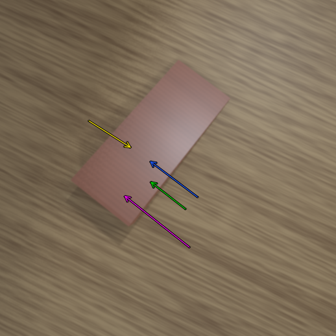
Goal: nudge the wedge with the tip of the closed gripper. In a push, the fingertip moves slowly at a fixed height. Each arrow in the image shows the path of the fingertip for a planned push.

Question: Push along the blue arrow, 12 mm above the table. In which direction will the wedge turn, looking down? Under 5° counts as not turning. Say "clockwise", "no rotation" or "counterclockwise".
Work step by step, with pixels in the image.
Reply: The push goes from (197, 197) to (150, 161).
In the image, it goes mostly left.
The center of mass is at (143, 154).
The push's line passes through the center of mass.
Pushing left, through the center of mass, slides it with almost no turn.
Answer: no rotation
